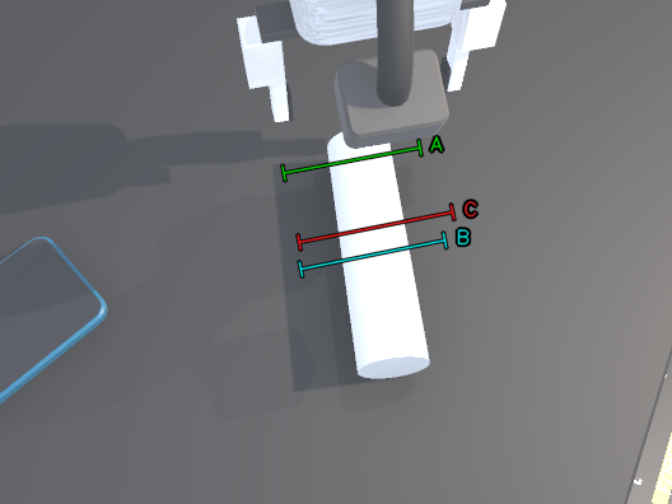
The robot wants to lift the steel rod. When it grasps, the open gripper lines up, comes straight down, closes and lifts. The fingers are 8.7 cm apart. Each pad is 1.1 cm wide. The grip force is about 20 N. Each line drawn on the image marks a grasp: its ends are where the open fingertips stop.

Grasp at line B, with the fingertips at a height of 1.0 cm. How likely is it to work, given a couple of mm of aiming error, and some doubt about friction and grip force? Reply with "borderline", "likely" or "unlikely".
likely
